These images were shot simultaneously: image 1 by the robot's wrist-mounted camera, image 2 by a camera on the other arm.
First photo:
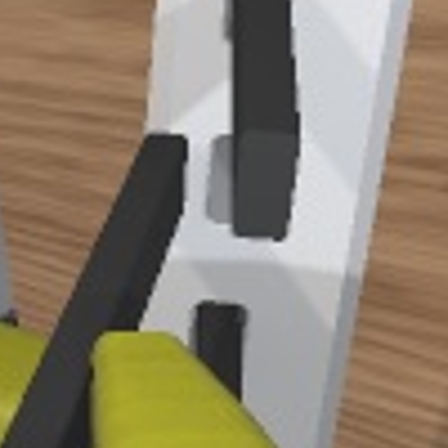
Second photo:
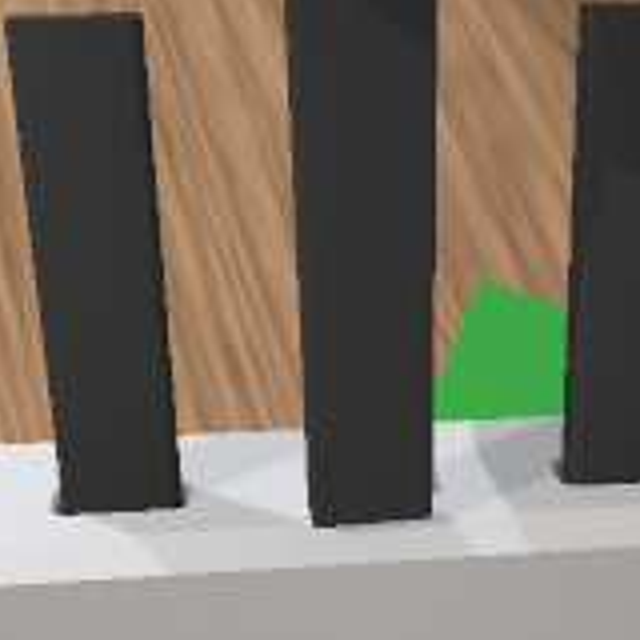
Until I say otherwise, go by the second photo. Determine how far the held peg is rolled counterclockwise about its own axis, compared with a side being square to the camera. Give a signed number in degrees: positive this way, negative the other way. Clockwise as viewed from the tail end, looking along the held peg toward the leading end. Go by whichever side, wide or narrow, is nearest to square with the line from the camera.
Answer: 6.6
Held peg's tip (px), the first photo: [165, 173]
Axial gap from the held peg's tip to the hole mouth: 1.1 mm
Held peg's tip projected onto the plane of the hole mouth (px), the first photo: [165, 167]
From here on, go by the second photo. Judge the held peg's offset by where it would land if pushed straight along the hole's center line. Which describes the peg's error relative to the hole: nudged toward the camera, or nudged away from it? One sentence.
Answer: It's nudged toward the camera.
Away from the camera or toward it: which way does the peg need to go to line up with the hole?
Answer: away
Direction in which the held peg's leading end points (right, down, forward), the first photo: [0.29, -0.49, 0.83]
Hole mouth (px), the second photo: [376, 481]
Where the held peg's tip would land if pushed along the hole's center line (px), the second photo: [370, 521]
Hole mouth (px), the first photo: [236, 183]
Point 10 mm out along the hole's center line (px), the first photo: [236, 236]
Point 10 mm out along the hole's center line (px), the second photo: [373, 358]
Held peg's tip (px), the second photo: [369, 507]
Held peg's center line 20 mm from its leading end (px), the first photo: [119, 280]
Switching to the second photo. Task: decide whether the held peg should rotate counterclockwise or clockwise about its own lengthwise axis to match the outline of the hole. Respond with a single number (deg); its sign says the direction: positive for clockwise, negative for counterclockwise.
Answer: 2.1
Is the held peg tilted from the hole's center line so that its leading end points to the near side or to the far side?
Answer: Far side
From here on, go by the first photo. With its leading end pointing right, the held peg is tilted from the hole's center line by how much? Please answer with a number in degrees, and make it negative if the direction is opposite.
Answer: 8.8
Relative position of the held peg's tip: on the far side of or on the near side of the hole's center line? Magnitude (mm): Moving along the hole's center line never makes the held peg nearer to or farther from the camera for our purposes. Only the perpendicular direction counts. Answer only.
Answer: 1.4 mm to the near side
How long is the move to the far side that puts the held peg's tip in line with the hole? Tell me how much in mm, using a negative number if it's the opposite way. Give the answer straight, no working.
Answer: 1.4
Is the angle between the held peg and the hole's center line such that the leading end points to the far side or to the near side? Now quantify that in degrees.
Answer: 0.9° to the far side
